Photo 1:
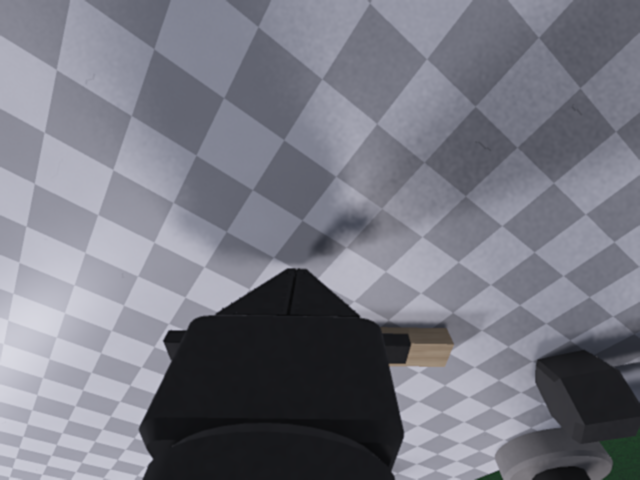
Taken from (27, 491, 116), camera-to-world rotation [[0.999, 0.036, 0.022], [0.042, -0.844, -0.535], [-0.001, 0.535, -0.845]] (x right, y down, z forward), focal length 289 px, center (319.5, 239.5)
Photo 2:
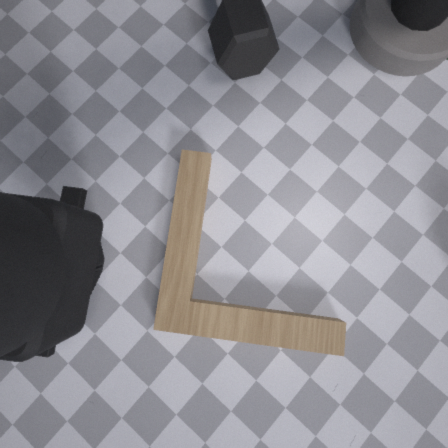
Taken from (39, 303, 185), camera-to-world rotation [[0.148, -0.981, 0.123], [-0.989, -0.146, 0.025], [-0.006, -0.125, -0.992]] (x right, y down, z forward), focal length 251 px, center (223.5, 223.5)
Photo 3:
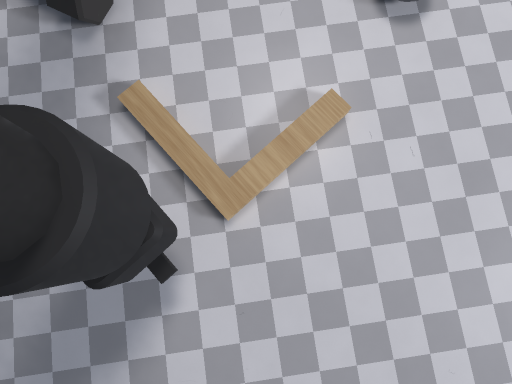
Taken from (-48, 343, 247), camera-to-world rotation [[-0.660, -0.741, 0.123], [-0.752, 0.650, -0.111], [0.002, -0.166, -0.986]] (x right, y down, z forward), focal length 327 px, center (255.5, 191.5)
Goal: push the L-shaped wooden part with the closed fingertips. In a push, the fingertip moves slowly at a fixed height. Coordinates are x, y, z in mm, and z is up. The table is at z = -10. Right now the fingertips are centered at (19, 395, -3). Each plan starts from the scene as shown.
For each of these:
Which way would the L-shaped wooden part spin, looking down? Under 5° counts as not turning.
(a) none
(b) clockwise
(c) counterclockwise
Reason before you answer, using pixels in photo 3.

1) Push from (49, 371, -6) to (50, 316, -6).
Center of mass: (231, 147)
Path: (148, 177) to (200, 132)
Looking along the push, its line passes 27 mm left of the center of mass.
Pushing on the left turns it clockwise.
Answer: b

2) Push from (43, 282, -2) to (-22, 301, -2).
Center of mass: (231, 147)
Path: (237, 111) to (274, 185)
Looking along the push, its line passes 17 mm left of the center of mass.
Pushing on the left turns it clockwise.
Answer: b

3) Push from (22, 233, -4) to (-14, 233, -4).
Center of mass: (231, 147)
Path: (299, 93) to (329, 123)
Looking along the push, its line passes 72 mm left of the center of mass.
Pushing on the left turns it clockwise.
Answer: b

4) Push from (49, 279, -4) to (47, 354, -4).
Center of mass: (231, 147)
Path: (235, 104) to (165, 164)
Looking along the push, its line passes 25 mm right of the center of mass.
Pushing on the right turns it counterclockwise.
Answer: c

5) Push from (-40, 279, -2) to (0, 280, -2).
Center of mass: (231, 147)
Path: (310, 183) to (275, 147)
Looking along the push, its line passes 25 mm right of the center of mass.
Pushing on the right turns it counterclockwise.
Answer: c
